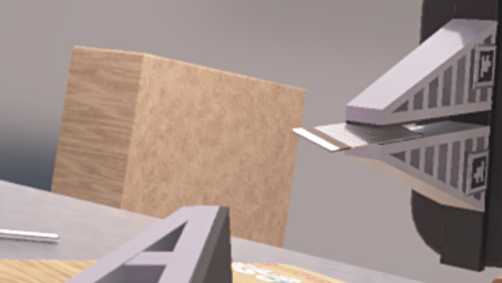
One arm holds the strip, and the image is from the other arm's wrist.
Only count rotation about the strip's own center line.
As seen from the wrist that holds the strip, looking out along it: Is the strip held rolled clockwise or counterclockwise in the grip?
counterclockwise
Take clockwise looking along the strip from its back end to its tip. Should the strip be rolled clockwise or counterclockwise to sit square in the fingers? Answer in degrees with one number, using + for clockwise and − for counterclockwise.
+16
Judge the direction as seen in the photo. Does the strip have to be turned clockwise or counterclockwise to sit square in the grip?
counterclockwise
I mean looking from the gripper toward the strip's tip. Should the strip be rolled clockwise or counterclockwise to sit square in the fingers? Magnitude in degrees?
16° clockwise
